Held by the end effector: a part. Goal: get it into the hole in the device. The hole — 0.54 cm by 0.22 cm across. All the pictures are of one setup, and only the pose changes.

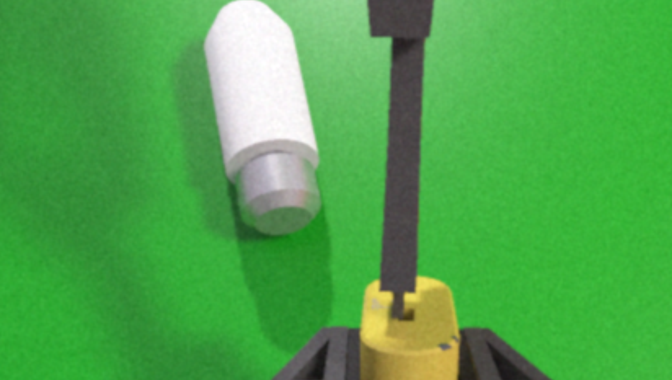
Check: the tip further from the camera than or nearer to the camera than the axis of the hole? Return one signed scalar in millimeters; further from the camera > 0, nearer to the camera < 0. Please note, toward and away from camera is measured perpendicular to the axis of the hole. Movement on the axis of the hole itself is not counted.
-1
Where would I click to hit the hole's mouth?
[406, 313]
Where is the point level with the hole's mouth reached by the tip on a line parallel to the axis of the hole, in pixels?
[397, 316]
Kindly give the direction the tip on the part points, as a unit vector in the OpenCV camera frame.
[-0.03, 0.94, 0.33]
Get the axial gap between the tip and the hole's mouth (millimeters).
0

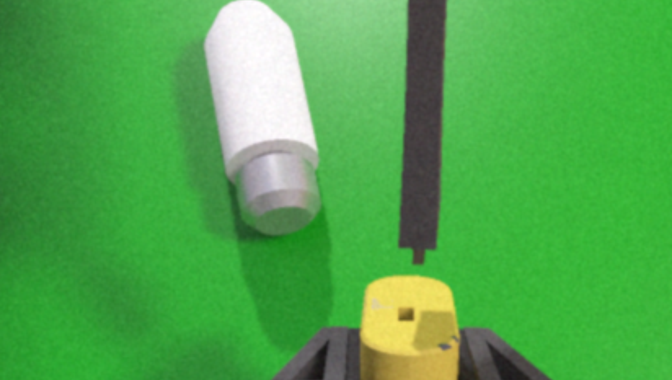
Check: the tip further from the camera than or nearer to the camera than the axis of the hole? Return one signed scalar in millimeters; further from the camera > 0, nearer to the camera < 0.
-1
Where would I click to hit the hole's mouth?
[406, 313]
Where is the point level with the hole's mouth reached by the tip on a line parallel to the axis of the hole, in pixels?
[417, 316]
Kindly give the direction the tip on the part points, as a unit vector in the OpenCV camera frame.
[0.00, 0.80, 0.60]
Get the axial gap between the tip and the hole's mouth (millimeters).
8

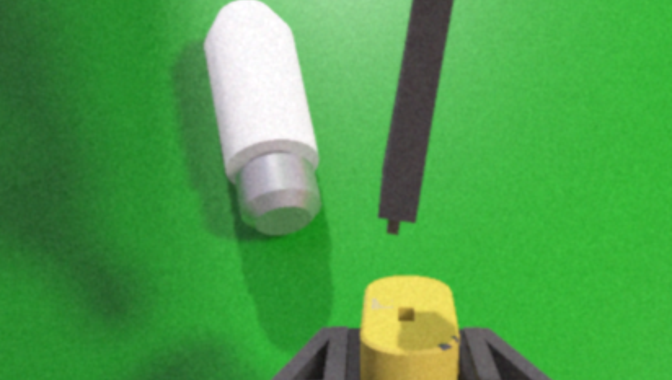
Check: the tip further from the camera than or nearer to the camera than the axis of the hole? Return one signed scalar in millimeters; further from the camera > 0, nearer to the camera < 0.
0
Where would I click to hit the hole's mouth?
[406, 313]
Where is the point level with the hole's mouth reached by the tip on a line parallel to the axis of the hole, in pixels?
[391, 313]
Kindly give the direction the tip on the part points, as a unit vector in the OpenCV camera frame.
[-0.13, 0.74, 0.66]
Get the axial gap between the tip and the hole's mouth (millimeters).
12

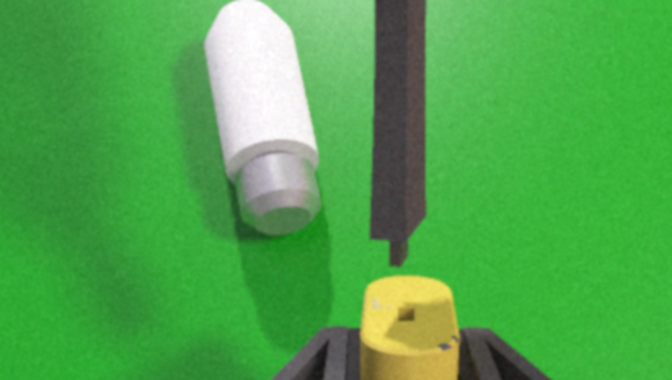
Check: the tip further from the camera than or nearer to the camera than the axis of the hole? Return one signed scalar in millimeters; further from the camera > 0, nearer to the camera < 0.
0
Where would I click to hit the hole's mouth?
[406, 313]
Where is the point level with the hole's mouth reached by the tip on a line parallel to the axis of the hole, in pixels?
[397, 313]
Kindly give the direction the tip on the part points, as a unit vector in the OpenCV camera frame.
[0.00, 0.91, 0.41]
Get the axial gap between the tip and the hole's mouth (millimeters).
7

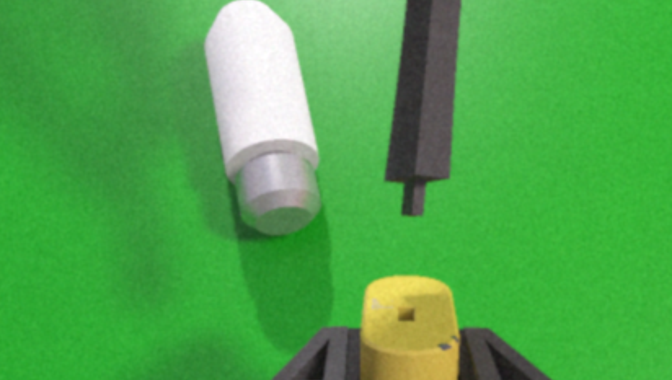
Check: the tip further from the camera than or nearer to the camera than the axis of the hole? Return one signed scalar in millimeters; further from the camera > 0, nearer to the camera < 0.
3
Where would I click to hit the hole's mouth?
[406, 313]
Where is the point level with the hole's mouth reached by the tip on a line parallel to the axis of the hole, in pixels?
[409, 305]
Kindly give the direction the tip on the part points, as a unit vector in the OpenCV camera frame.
[-0.09, 0.99, 0.12]
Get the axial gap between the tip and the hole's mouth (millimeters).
13

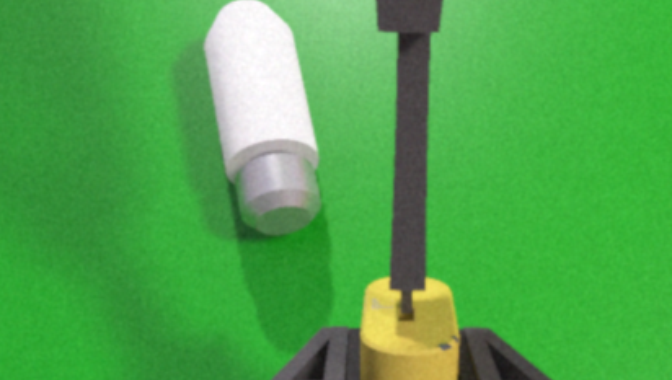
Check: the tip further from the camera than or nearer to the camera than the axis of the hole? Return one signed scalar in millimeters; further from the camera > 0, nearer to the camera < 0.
0
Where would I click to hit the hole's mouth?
[406, 313]
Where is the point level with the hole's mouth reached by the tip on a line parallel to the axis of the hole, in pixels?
[406, 313]
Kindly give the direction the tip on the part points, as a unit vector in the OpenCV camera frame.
[-0.01, 0.91, 0.41]
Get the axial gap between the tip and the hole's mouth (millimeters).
1

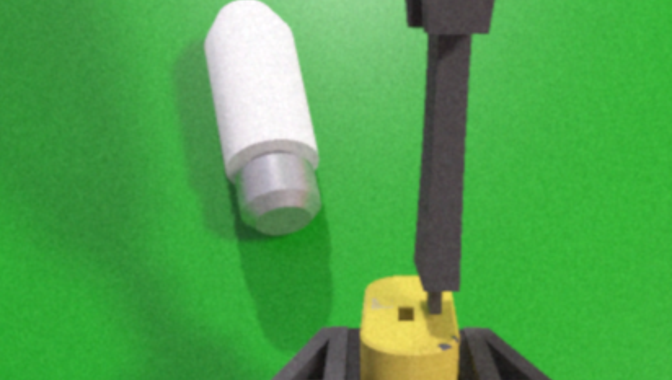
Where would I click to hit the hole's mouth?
[406, 313]
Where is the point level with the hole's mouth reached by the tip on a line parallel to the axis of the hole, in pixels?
[433, 313]
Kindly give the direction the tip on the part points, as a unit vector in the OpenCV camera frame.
[-0.02, 0.91, 0.41]
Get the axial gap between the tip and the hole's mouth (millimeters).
1

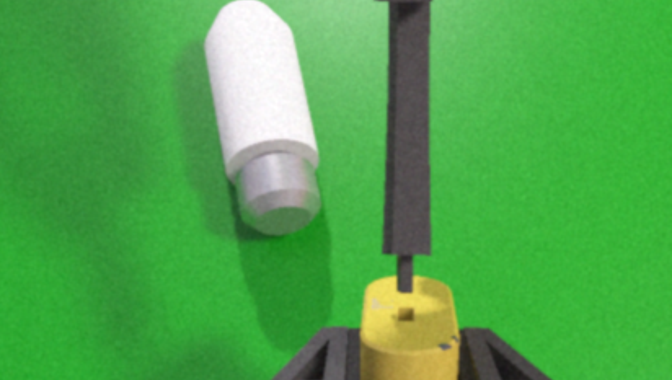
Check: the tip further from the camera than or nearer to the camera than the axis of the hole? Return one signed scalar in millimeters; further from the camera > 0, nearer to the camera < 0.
-6
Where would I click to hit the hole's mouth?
[406, 313]
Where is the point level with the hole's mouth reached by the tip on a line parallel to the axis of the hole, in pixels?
[403, 330]
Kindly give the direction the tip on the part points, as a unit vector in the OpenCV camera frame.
[-0.01, 0.99, 0.14]
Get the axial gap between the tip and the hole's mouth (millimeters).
5
